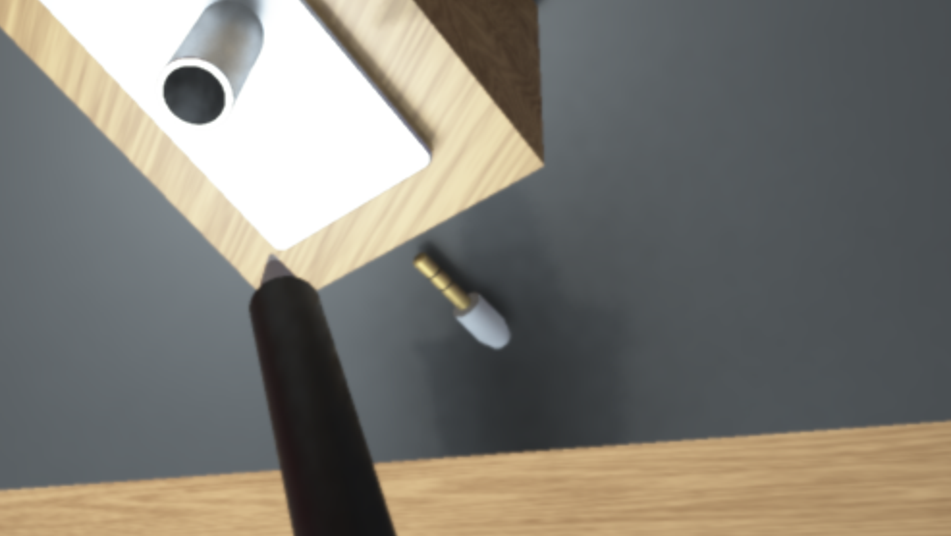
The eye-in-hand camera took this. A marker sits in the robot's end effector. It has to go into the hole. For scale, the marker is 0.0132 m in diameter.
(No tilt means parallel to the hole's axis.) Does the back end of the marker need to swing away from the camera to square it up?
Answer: Yes

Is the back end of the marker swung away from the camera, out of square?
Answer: No

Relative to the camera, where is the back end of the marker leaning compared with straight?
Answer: Toward the camera

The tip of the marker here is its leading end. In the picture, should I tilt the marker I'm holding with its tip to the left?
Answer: No

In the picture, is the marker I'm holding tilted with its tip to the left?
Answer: Yes

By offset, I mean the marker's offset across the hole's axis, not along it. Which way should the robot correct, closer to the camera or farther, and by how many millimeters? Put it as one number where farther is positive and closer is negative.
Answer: -11 mm

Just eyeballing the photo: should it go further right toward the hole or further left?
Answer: It should go further left.

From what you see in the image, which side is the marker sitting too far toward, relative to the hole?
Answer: The right
